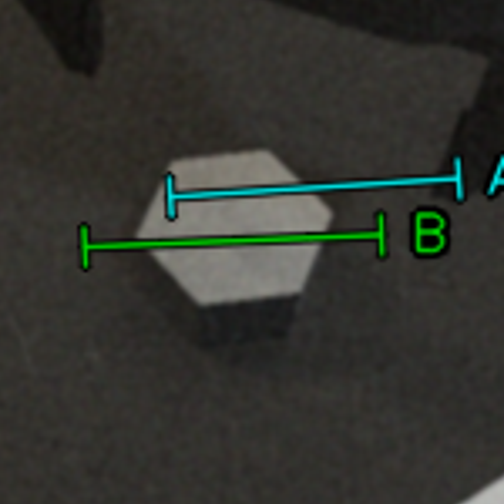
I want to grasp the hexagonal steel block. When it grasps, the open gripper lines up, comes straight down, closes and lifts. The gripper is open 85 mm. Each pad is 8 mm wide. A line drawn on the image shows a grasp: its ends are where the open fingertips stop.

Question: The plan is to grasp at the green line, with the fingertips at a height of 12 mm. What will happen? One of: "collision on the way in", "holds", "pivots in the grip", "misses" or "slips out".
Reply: holds
